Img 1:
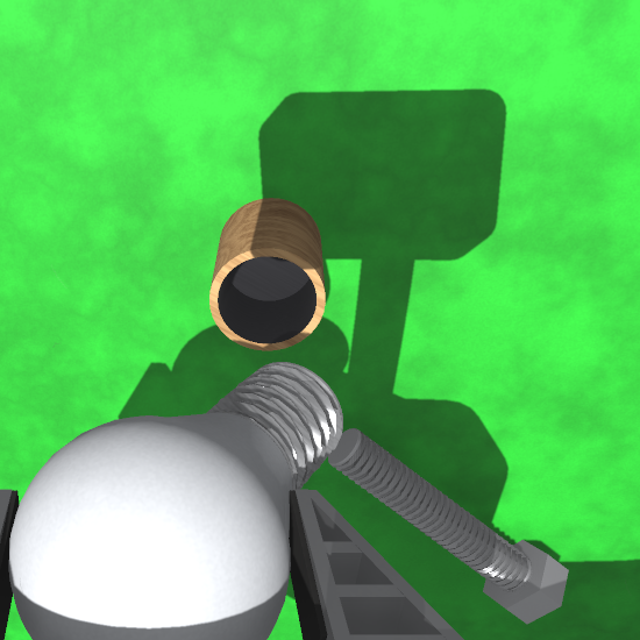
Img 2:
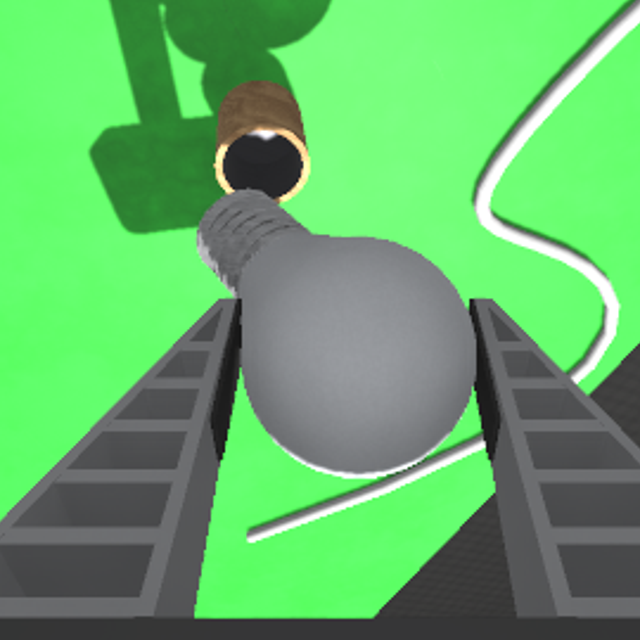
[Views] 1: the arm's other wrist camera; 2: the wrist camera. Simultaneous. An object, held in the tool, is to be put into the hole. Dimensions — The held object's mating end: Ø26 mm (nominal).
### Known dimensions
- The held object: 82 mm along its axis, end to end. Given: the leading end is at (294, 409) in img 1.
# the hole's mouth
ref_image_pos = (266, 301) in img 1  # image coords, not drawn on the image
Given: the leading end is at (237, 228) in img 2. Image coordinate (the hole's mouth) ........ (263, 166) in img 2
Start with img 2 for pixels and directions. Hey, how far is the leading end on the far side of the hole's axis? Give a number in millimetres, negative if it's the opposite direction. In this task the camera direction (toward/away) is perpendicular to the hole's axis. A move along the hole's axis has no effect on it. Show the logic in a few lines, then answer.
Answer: Img 2: leading end at (237, 228), hole at (263, 166)
Img 1: leading end at (294, 409), hole at (266, 301)
Let g be the gap along the axis, d the offset away from img 2's camera, and s the offset to the right in img 2
s ≈ -8.3 mm
In img 2 it looks 16.6 mm out along the axis: 0.5 g + 0.87 d + 0.03 s = 16.6
In img 1 it looks 24.5 mm out along the axis: 0.47 g - 0.88 d - 0.09 s = 24.5
Solving: g = 41.8 mm, d = -4.7 mm
So: -4.7

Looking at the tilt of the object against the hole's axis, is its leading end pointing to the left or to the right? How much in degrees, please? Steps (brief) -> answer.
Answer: Leading end at (237, 228)
50 mm back along its center line: (340, 334)
If it were straight, that would be at (235, 363)
The difference has a component of 106.7 px to the right
At about 4.59 px/mm, that's 106.7 / 4.59 = 23.2 mm
Its back end leans asin(23.2 / 50) = 28° that way, so its leading end points to the left
So: left, 28°
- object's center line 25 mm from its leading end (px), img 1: (239, 464)
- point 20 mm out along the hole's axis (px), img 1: (264, 338)
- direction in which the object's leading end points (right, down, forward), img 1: [0.59, -0.45, 0.67]
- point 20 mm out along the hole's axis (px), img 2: (264, 198)
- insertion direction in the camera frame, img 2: [-0.15, -0.56, 0.82]
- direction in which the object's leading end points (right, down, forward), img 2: [-0.59, -0.46, 0.66]
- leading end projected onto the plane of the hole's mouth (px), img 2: (237, 155)
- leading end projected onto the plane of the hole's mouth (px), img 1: (294, 320)
